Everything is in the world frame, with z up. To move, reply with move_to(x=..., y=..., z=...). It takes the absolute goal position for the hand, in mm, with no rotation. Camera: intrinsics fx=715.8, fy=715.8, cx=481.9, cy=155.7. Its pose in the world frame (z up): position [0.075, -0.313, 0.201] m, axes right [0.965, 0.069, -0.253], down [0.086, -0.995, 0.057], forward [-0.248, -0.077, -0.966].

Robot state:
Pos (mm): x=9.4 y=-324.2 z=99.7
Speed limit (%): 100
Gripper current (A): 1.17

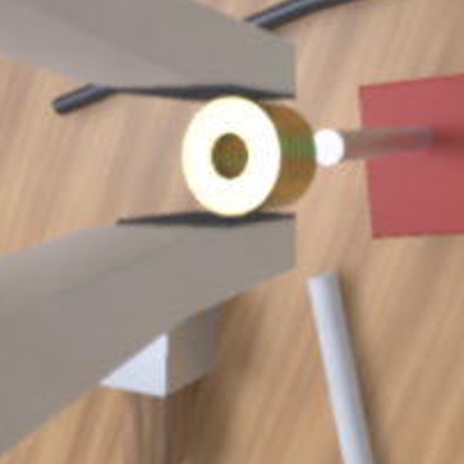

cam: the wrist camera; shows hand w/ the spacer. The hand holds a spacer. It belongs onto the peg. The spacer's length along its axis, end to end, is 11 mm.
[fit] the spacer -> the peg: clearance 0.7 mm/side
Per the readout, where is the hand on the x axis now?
9.4
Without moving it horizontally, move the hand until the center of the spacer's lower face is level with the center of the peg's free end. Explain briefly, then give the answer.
Now at x=9.4 y=-324.2 z=99.7
Move by x=0.0 y=0.0 z=-18.0
x: 9.4 + 0.0 = 9.4
y: -324.2 + 0.0 = -324.2
z: 99.7 - 18.0 = 81.7
So: move_to(x=9.4, y=-324.2, z=81.7)
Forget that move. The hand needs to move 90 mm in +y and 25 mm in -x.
move_to(x=-15.6, y=-234.2, z=99.7)
